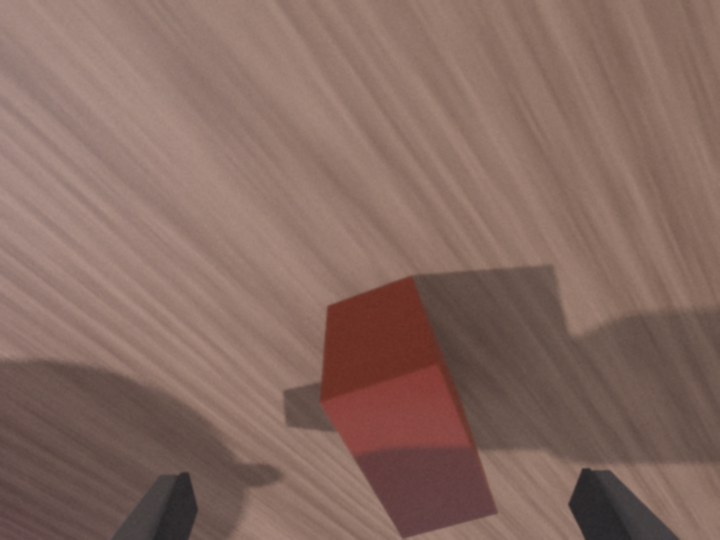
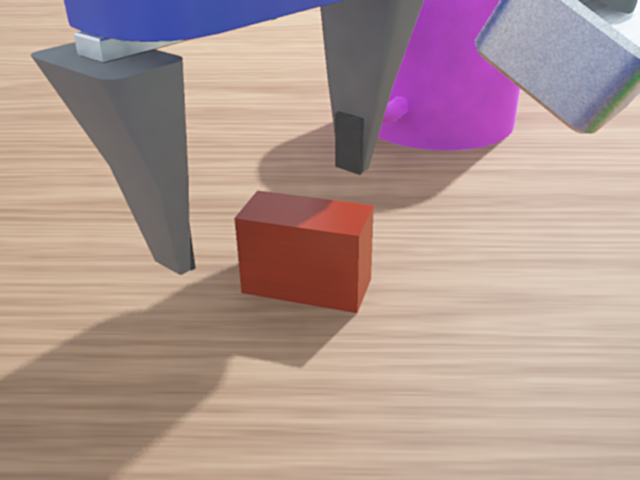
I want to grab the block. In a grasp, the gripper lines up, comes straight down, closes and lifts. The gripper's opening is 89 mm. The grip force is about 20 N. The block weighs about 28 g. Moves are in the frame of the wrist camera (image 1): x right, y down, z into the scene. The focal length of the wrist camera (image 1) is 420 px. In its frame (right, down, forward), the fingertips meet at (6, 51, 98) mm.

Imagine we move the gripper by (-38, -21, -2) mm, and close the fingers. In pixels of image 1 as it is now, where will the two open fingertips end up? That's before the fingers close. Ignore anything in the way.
(22, 400) and (413, 398)

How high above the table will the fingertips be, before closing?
14 mm

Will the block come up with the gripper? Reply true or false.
false
